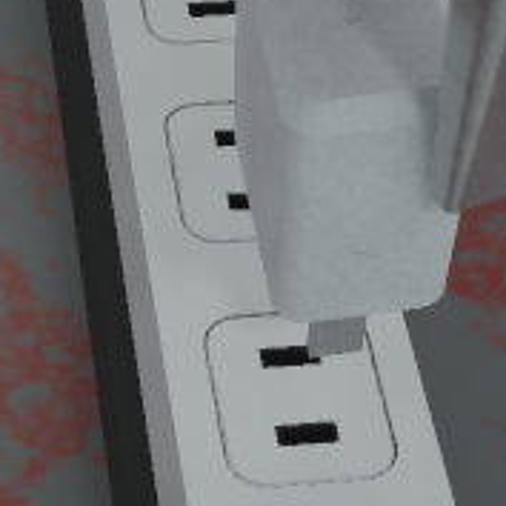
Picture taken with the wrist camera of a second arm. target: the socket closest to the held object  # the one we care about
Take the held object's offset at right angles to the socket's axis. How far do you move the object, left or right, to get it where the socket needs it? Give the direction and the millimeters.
0.7 mm left
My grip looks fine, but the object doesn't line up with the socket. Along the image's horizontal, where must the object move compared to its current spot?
To the left of it.
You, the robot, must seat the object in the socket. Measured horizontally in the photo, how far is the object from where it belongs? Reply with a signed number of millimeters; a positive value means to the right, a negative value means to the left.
+0.7 mm
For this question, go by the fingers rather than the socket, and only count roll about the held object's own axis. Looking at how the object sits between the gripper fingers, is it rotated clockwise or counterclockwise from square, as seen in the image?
Clockwise
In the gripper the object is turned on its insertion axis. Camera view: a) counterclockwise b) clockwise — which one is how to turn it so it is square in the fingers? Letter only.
a
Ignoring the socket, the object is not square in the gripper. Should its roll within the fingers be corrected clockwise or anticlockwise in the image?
Anticlockwise
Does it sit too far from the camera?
No.
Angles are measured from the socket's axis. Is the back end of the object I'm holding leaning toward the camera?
Yes.
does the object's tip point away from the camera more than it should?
yes
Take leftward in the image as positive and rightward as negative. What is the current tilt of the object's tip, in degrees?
-5°
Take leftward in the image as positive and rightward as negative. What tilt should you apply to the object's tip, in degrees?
5°
